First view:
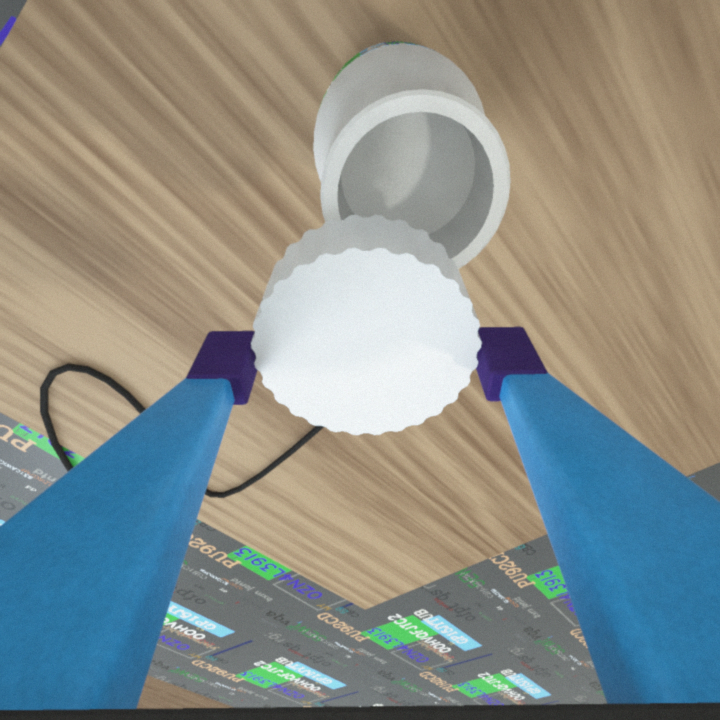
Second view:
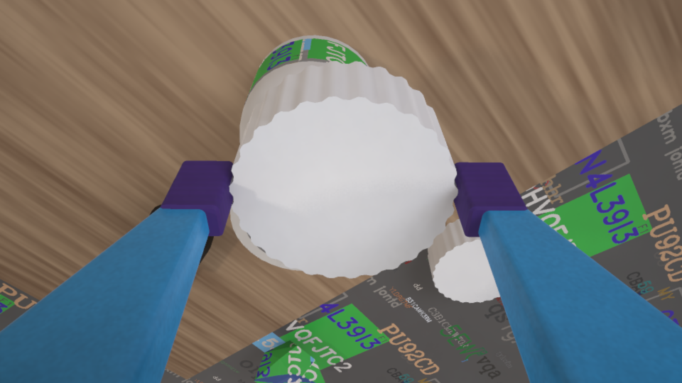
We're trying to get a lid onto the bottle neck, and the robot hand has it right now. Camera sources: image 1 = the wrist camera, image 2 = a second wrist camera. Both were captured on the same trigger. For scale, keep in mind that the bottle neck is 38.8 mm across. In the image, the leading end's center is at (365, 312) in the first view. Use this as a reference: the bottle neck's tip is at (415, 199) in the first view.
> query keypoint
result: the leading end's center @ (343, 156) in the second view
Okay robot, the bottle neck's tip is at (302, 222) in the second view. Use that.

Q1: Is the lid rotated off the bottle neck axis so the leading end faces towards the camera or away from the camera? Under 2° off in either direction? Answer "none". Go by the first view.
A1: none
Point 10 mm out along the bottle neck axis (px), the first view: (420, 215)
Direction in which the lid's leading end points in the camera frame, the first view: [0.00, -0.59, 0.81]
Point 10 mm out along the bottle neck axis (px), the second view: (300, 248)
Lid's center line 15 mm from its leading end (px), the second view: (343, 195)

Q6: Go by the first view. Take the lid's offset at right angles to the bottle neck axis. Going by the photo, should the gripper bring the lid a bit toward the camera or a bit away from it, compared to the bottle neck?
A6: A bit toward the camera, 22.3 mm.
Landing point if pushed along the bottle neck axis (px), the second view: (342, 145)
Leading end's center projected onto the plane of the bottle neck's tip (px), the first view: (365, 302)
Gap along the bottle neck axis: 4.6 mm

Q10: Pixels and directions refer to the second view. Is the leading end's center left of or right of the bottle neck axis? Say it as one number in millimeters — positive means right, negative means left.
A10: 9.0

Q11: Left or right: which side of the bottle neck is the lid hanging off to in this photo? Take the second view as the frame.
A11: right
